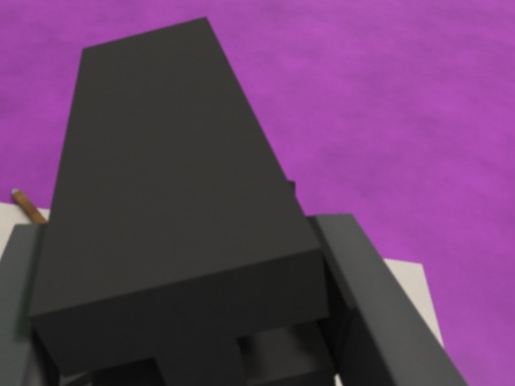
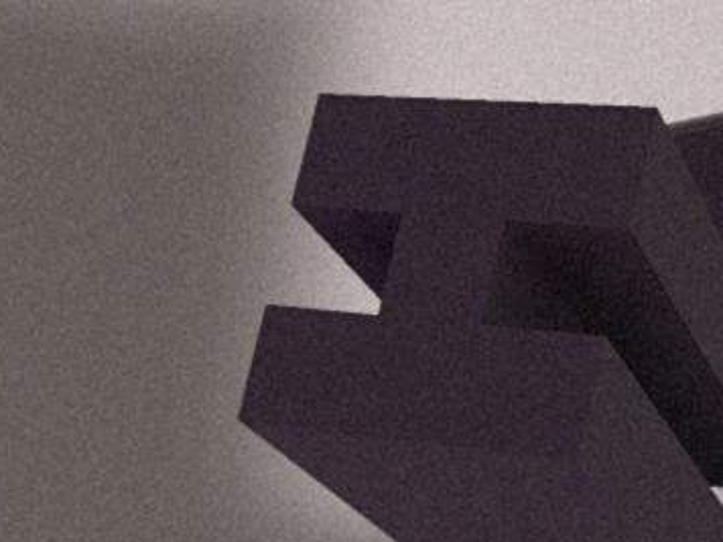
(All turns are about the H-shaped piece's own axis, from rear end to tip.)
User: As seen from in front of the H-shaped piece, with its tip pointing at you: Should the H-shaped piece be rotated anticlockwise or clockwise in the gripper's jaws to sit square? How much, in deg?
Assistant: 13.8° anticlockwise
